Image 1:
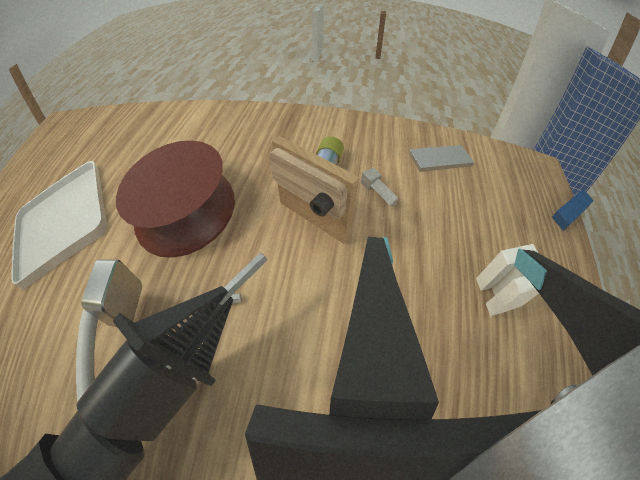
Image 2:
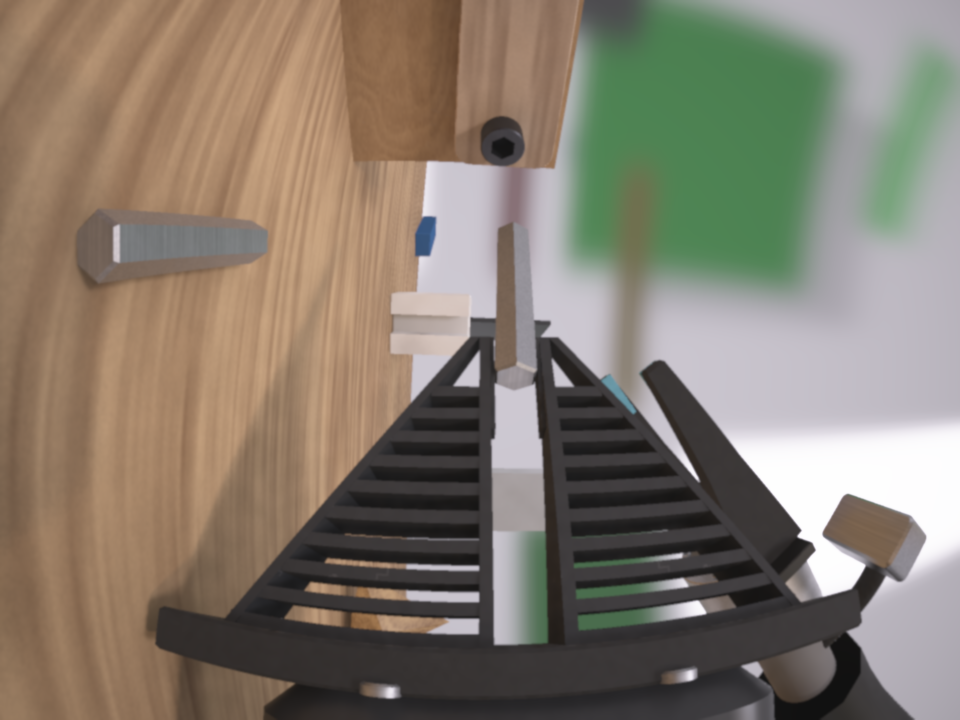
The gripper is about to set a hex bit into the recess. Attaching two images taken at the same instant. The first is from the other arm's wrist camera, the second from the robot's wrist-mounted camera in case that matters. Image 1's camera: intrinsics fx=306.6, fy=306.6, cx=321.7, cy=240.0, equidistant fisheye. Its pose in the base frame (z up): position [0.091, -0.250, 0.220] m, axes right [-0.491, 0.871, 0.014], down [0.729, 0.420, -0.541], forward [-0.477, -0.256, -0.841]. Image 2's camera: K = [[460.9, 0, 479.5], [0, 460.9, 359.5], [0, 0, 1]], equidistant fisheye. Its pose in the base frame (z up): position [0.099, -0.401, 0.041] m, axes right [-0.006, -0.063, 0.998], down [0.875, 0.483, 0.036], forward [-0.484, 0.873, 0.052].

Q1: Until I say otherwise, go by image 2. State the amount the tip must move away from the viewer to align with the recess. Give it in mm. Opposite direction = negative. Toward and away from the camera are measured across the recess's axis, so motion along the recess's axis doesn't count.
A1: 3.0
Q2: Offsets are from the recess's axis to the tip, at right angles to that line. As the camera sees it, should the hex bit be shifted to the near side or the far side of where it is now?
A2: the far side
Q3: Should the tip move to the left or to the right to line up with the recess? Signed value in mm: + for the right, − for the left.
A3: -0.3
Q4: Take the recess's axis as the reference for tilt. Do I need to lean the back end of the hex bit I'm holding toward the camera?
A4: No.
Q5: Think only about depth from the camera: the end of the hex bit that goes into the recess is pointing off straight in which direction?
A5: Away from the camera
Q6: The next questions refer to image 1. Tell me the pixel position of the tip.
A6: (263, 256)
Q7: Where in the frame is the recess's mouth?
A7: (317, 209)
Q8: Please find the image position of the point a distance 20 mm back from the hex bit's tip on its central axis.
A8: (241, 278)
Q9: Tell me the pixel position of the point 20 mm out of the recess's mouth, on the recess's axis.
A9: (298, 227)
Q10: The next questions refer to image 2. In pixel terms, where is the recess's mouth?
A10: (502, 148)
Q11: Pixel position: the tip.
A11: (512, 234)
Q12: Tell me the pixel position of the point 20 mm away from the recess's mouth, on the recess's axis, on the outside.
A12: (505, 178)
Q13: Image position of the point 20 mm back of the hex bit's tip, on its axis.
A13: (513, 293)
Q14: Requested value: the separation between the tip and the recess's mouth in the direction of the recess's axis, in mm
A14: 50.6
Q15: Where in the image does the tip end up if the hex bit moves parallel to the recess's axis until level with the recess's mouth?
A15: (503, 139)
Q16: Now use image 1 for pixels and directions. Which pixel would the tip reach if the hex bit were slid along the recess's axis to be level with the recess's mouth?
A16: (313, 207)
